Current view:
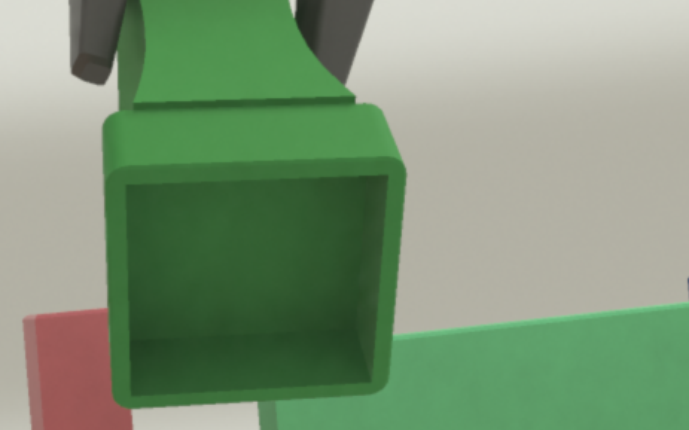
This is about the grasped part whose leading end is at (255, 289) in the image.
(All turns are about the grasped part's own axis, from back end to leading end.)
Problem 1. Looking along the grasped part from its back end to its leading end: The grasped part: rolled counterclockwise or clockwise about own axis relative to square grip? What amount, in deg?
Clockwise, 19°
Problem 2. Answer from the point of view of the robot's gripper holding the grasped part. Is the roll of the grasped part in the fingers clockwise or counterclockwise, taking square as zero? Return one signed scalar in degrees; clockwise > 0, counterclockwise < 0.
19
